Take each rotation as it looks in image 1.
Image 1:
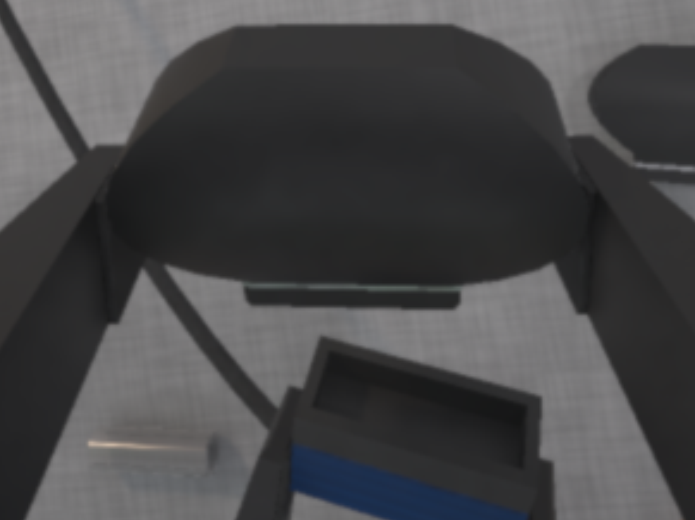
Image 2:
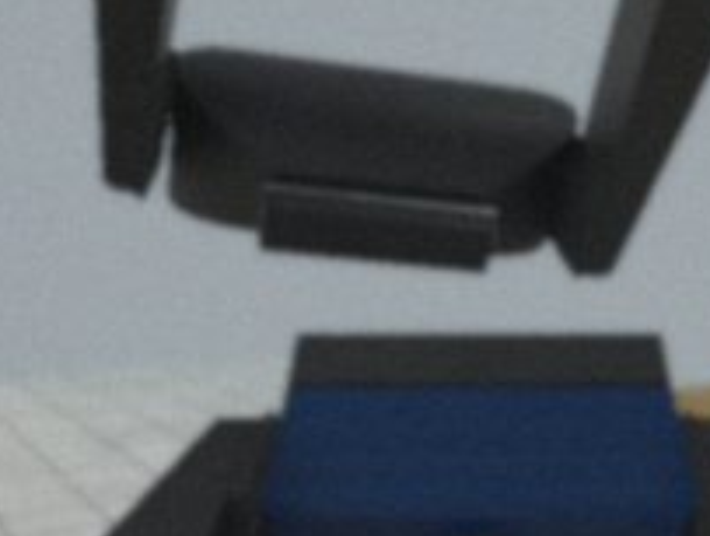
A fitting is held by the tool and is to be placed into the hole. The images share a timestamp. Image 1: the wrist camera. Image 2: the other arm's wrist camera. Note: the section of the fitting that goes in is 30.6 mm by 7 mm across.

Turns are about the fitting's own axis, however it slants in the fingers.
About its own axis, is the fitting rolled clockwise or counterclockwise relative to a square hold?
clockwise
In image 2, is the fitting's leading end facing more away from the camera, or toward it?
toward
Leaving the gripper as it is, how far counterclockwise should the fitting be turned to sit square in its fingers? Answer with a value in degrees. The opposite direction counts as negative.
4
